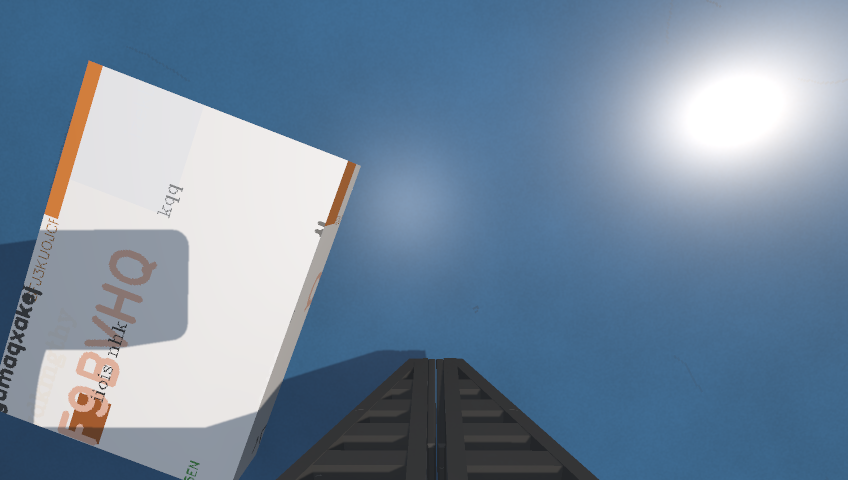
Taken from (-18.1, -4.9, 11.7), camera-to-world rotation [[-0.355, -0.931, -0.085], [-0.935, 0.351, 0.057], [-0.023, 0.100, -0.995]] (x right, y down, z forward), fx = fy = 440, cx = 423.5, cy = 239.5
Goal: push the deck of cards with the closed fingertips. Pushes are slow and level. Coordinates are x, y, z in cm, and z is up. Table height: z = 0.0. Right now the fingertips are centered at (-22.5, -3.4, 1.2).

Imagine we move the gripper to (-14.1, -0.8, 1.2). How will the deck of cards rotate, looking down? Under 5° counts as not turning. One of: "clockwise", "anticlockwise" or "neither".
anticlockwise
